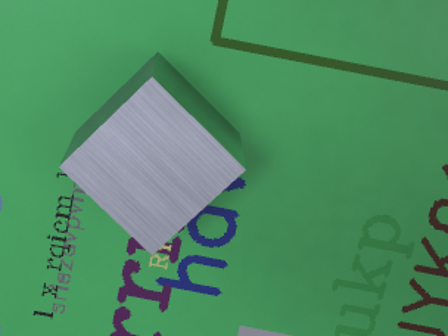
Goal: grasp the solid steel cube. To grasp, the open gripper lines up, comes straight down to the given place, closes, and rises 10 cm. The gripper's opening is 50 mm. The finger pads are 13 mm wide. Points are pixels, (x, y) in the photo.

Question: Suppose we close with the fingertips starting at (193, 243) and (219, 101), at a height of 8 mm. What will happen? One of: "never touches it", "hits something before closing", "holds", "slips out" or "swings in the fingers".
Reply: slips out
